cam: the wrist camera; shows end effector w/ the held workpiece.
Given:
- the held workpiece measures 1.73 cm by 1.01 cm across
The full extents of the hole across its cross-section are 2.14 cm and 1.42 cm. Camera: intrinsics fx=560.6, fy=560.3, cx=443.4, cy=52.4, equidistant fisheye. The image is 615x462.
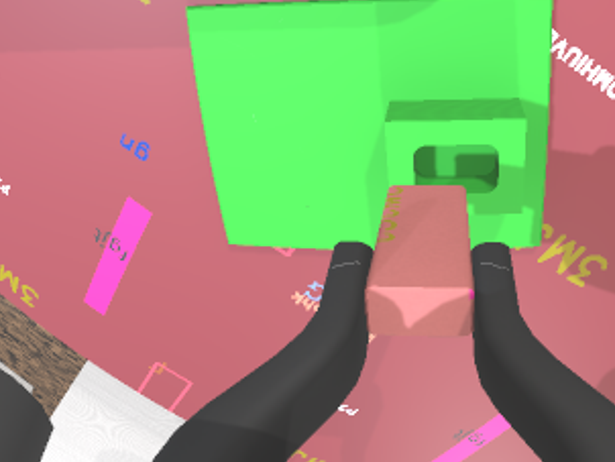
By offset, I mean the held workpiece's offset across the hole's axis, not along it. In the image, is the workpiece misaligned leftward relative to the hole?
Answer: Yes
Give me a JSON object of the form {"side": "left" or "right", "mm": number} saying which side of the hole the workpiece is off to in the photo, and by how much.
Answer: {"side": "left", "mm": 7}
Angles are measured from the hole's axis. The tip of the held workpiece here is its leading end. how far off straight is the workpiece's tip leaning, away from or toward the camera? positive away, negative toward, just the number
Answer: +5.9°
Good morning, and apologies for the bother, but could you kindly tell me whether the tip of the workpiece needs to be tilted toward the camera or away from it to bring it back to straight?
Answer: Toward
